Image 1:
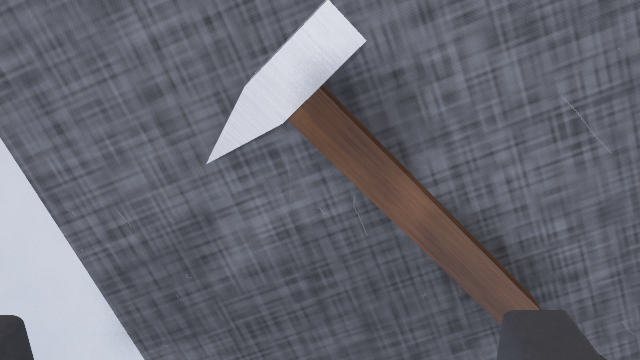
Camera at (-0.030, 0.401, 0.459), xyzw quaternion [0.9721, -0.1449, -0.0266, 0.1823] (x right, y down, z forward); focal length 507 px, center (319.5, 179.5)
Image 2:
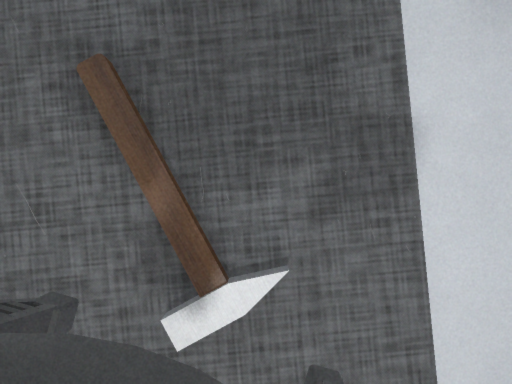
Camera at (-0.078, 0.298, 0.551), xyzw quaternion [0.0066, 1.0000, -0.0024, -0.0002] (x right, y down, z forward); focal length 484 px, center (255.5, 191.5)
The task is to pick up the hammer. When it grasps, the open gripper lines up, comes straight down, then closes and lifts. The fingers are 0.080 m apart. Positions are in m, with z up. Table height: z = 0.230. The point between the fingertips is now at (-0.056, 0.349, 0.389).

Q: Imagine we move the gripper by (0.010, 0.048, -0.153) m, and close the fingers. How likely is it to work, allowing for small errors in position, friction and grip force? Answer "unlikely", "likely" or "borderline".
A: unlikely
